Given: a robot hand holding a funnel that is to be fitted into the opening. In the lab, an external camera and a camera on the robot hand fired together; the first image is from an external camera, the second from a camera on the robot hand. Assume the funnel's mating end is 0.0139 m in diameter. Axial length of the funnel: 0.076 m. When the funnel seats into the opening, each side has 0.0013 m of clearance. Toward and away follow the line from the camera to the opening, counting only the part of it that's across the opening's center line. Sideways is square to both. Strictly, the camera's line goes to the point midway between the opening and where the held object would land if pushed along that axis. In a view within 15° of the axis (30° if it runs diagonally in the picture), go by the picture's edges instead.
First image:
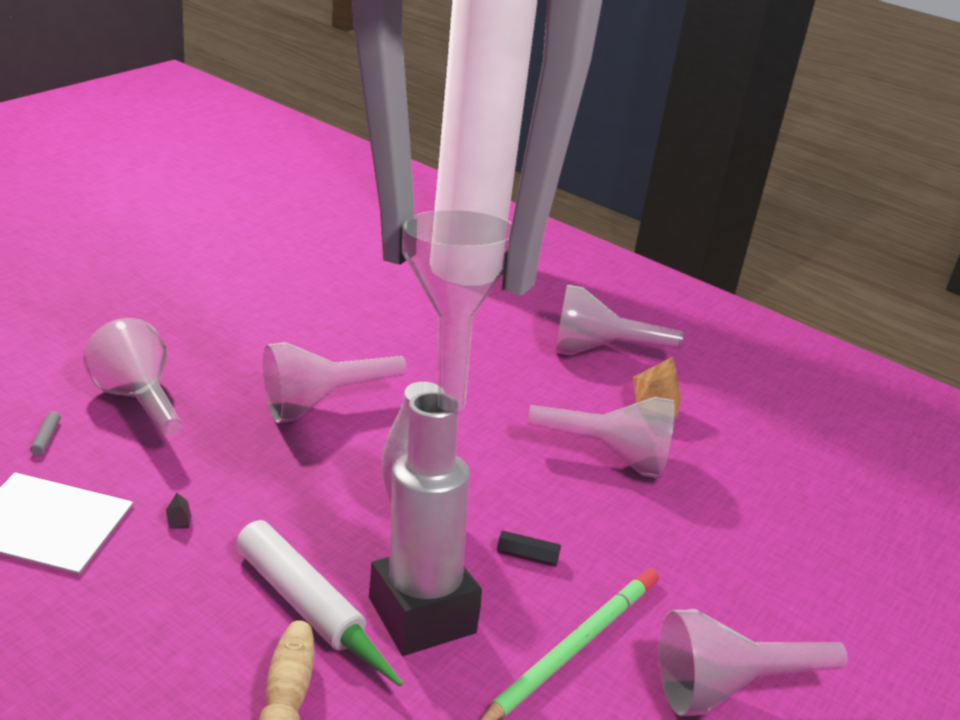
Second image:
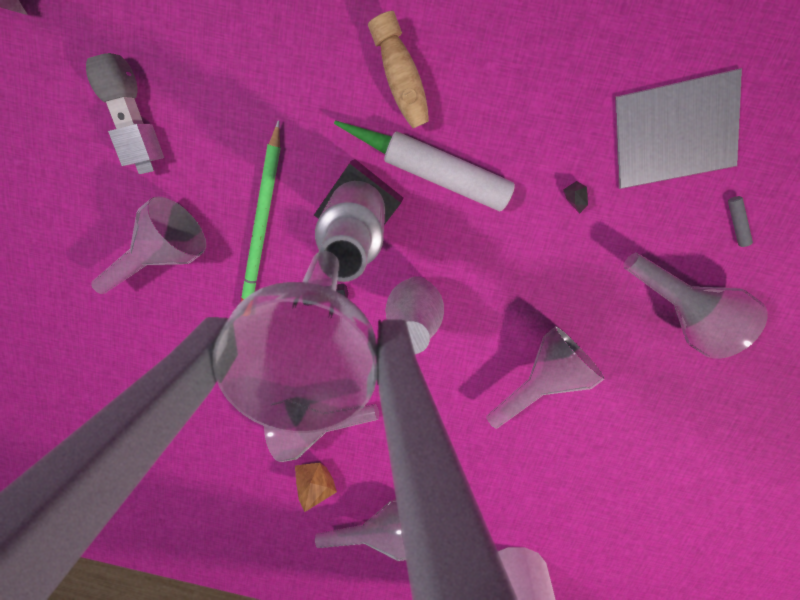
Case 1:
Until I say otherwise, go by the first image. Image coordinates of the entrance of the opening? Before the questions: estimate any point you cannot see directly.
[433, 403]
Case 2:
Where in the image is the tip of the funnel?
[451, 405]
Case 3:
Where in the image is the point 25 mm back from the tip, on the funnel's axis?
[454, 349]
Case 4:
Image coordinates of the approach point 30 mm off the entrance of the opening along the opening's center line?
[436, 337]
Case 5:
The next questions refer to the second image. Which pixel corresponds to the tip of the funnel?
[325, 263]
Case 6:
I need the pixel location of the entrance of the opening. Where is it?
[342, 259]
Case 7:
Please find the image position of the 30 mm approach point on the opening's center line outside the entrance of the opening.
[334, 287]
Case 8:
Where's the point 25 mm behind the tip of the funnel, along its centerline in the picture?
[318, 289]
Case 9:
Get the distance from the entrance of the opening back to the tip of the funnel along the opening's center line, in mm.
0.4
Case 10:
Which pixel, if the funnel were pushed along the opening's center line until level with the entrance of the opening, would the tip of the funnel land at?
[325, 263]
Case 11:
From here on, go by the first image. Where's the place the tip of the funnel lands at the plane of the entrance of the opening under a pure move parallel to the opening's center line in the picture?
[451, 406]
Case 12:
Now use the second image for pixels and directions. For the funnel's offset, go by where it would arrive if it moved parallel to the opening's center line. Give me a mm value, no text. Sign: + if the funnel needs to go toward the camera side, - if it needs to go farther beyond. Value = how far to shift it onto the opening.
4.1
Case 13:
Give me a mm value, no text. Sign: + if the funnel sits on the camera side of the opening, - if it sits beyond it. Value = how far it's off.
-4.1
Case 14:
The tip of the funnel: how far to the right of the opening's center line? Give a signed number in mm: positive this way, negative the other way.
-6.0
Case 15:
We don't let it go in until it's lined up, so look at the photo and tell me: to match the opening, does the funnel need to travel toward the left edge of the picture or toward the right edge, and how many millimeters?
Toward the right edge, 6.0 mm
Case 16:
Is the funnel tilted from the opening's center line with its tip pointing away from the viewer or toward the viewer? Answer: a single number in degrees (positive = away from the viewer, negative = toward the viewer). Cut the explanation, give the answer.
-2
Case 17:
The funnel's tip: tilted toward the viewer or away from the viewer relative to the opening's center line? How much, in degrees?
2° toward
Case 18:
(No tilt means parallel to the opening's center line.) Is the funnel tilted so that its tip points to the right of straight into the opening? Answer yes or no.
no
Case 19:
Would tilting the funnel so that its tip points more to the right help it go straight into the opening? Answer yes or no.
yes
